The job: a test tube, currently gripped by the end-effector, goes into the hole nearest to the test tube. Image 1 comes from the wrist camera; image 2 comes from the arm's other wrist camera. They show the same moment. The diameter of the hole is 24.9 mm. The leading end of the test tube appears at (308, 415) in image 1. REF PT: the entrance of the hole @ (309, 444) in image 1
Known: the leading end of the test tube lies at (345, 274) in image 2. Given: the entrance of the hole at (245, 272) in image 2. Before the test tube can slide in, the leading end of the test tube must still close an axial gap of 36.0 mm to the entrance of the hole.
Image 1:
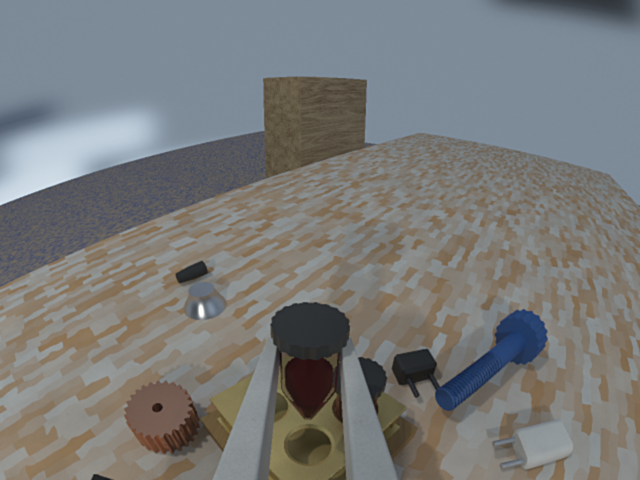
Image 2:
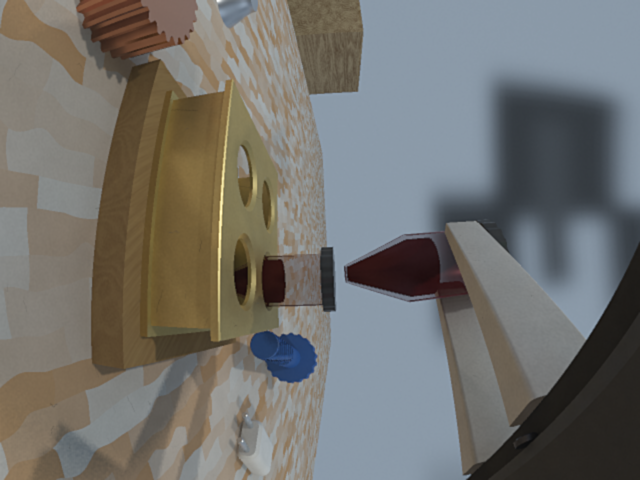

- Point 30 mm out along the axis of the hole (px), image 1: (308, 416)
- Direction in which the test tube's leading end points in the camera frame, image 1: [-0.04, 0.94, 0.34]
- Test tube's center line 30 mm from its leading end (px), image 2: (427, 266)
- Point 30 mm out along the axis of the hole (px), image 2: (328, 269)
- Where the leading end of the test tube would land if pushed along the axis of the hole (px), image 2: (244, 277)
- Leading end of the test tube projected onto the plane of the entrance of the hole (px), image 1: (309, 448)
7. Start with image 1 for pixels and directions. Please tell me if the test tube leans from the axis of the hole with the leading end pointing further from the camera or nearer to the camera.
Nearer
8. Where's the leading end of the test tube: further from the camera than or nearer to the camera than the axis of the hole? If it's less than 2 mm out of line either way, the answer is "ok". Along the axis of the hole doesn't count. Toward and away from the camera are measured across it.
Nearer
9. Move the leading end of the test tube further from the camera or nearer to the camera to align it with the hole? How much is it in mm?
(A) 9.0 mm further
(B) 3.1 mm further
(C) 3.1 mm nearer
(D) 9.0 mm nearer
B
